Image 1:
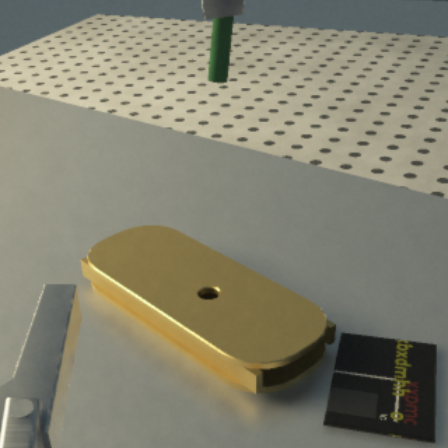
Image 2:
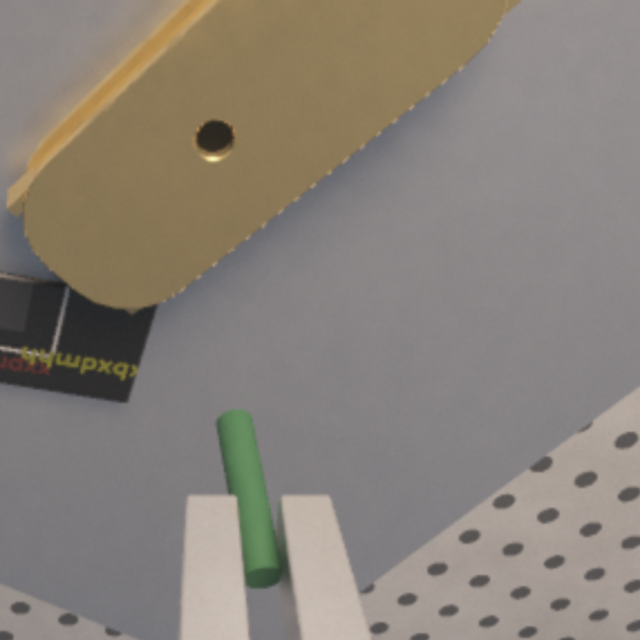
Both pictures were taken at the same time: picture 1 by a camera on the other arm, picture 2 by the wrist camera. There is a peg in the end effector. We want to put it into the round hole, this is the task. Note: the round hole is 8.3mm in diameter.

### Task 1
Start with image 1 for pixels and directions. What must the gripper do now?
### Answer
Tilt the peg's rear end 7 degrees to the left and 3 degrees nearer to the camera, pivoting on its leading end. Move the peg 0.59 cm to the left and 0.37 cm further from the camera. Then slide it straight in.
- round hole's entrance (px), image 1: [208, 292]
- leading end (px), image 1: [217, 80]
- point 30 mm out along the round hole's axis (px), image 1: [205, 223]
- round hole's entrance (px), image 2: [214, 140]
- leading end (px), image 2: [234, 421]
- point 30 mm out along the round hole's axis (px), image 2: [228, 218]
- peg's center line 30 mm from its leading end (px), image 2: [262, 572]
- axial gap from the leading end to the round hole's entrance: 8.11 cm
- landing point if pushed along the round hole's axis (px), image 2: [197, 167]
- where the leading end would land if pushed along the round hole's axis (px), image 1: [224, 297]
